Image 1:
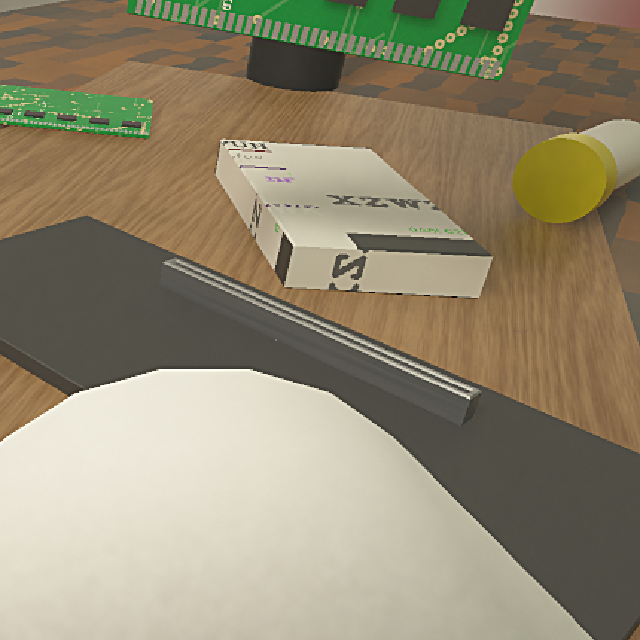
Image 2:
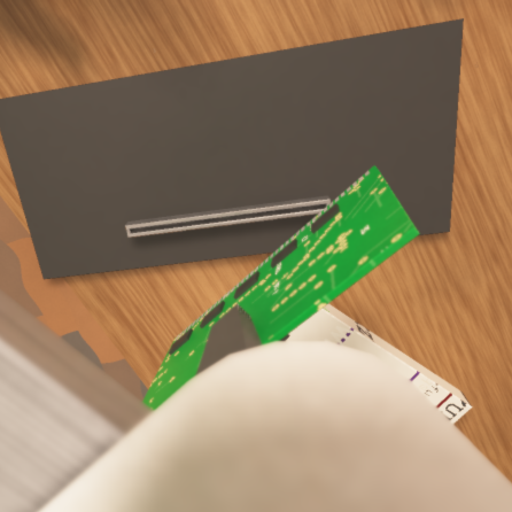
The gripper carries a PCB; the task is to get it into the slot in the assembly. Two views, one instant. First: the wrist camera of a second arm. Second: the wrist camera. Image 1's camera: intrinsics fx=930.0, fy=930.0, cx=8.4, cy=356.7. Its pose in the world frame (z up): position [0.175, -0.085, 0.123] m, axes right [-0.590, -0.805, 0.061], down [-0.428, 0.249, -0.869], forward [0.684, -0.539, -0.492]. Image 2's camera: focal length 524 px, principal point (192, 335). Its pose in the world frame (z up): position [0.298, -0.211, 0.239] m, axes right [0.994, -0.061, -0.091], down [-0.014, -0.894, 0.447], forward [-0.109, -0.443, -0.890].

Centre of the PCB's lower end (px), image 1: (308, 46)
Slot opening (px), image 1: (304, 318)
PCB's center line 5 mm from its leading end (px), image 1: (316, 22)
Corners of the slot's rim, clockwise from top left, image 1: (176, 264), (180, 262), (464, 386), (460, 389)
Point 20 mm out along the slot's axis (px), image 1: (323, 241)
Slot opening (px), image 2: (225, 219)
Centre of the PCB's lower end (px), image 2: (264, 263)
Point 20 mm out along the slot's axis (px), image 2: (223, 232)
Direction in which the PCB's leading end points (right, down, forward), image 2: [0.20, -0.45, 0.87]
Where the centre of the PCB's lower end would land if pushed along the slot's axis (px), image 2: (260, 214)
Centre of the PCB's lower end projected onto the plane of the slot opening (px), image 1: (255, 297)
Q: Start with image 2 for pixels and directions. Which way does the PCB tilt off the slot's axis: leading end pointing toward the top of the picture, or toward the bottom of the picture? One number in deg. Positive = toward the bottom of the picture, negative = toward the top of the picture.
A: 0
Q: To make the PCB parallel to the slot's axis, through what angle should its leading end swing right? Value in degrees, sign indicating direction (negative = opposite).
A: -6
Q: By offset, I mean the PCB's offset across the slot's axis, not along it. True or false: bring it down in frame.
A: True
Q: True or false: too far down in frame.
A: False
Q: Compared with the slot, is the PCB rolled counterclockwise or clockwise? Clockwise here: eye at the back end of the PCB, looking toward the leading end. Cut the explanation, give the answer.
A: Counterclockwise
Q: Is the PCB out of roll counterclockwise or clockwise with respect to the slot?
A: Counterclockwise
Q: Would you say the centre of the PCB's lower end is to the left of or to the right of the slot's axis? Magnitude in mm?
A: 14 mm right
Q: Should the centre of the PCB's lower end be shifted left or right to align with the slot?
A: Left
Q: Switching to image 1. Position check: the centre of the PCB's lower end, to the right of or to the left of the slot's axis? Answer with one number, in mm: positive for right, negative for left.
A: -12
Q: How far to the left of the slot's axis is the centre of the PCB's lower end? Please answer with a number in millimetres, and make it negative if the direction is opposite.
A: 12
